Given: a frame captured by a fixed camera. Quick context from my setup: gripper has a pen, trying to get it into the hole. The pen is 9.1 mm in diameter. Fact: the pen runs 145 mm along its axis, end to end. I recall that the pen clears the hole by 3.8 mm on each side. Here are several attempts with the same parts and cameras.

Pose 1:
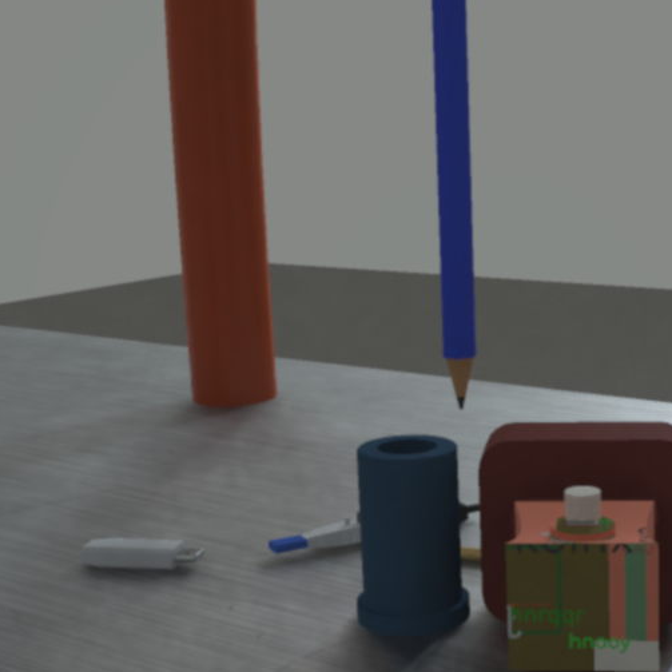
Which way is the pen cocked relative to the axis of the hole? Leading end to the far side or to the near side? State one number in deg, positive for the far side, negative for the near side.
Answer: 0
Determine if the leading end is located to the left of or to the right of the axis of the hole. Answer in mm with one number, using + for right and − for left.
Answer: 15.3
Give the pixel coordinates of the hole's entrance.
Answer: (407, 446)

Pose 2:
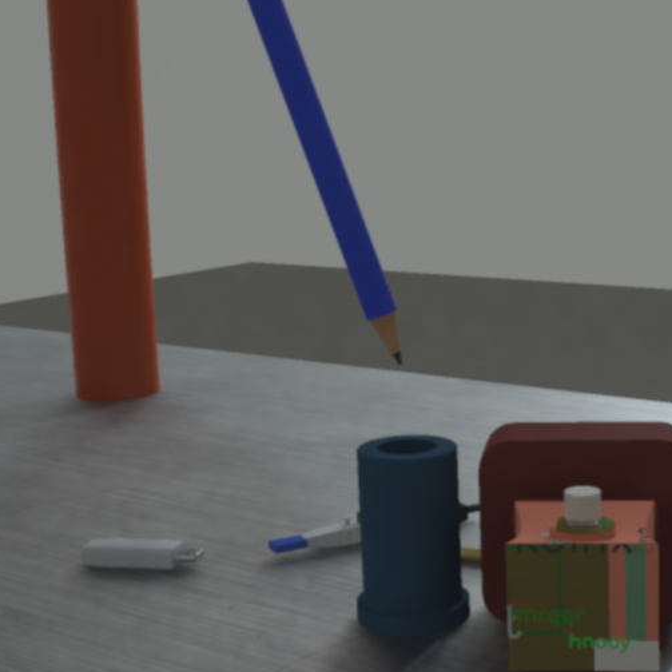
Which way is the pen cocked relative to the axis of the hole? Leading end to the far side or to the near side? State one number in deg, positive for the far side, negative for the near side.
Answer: -4
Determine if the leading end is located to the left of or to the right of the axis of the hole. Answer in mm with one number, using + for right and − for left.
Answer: -0.9
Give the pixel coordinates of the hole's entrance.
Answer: (407, 446)

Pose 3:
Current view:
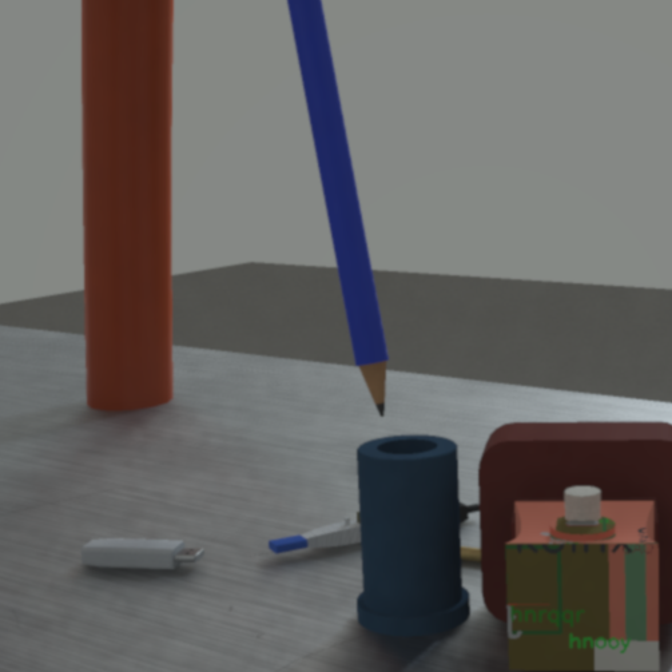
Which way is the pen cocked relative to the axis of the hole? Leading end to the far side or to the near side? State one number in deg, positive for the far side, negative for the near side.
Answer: -8
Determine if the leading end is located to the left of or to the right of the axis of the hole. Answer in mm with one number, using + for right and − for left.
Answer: -6.4
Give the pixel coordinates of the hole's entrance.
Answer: (407, 446)

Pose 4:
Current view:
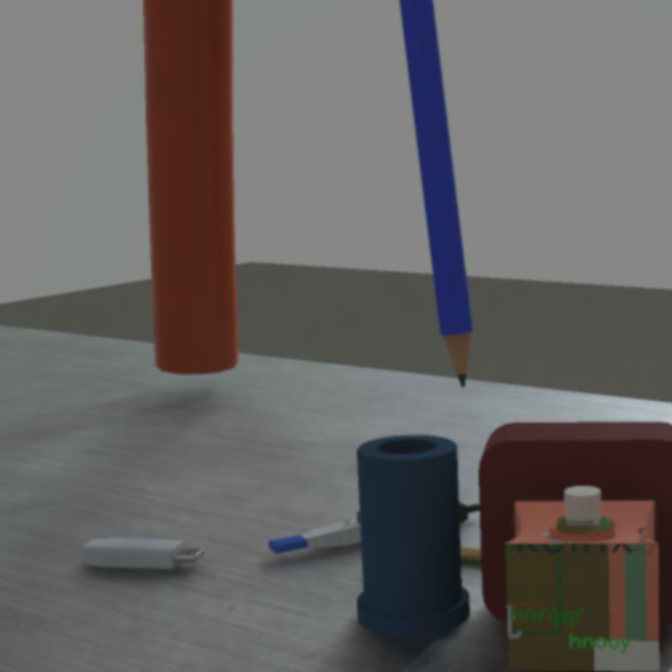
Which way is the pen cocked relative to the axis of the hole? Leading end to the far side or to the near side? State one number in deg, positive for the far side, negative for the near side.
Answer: -6
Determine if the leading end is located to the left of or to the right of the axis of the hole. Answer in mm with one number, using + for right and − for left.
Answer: 16.0
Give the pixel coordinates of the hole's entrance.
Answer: (407, 446)

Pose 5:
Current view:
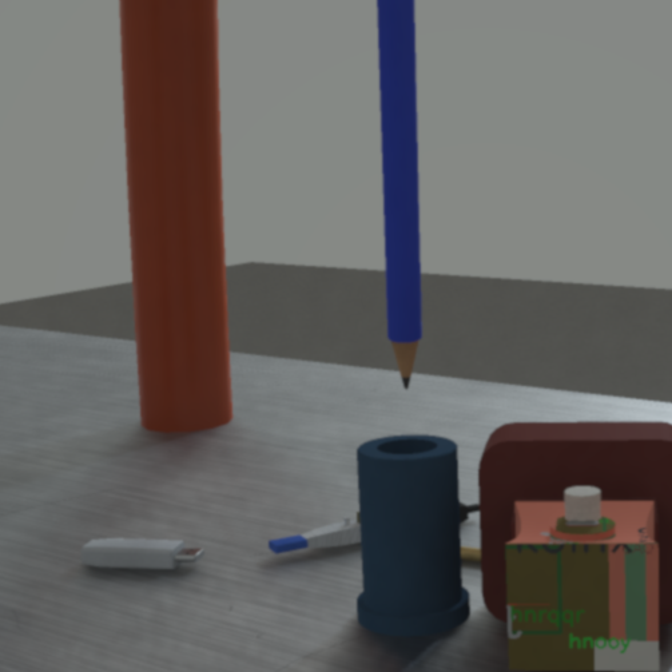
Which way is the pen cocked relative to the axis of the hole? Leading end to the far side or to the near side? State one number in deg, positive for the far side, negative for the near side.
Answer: 11
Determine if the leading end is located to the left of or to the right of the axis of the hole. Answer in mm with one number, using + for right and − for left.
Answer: 0.4
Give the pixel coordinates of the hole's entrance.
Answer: (407, 446)

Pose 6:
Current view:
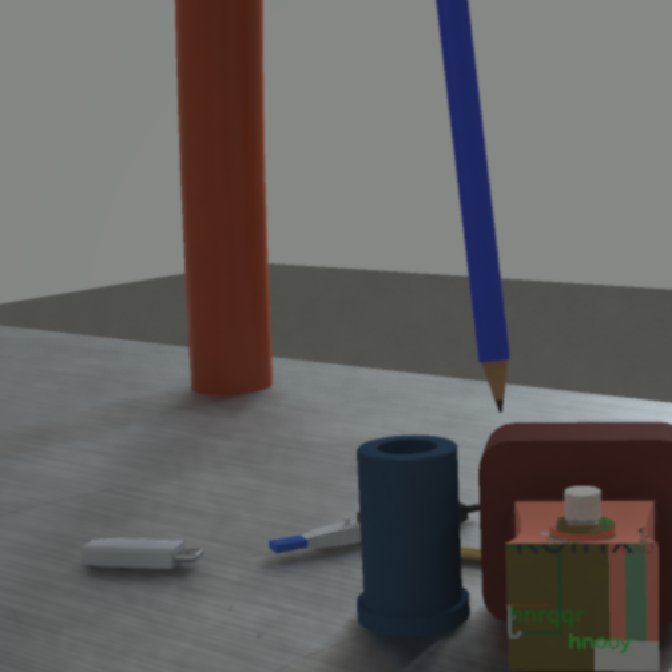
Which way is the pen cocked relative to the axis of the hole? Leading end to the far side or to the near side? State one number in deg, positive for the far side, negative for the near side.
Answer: -8
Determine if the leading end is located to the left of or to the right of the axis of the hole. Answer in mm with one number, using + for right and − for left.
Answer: 26.5
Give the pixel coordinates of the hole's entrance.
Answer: (407, 446)
